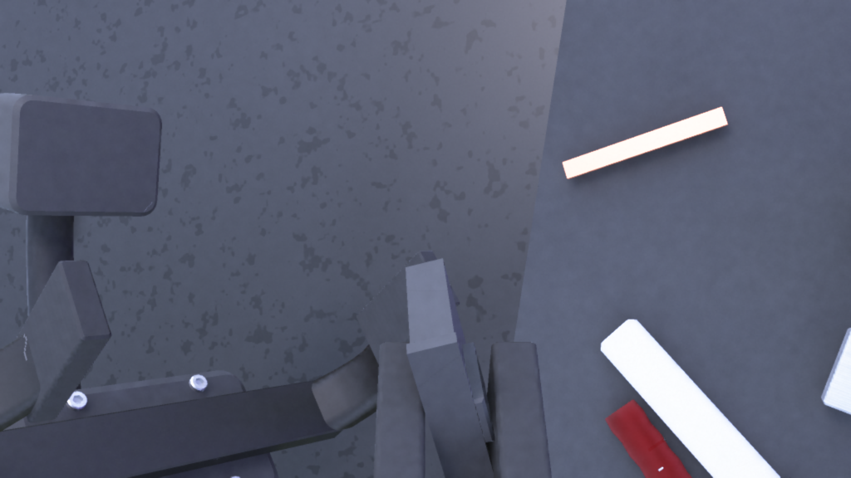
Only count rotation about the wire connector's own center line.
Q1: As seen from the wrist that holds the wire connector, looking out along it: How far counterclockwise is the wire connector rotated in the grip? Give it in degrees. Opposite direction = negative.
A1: +14

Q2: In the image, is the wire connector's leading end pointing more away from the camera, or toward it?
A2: away

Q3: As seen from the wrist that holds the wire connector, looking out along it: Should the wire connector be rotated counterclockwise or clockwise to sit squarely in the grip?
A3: clockwise
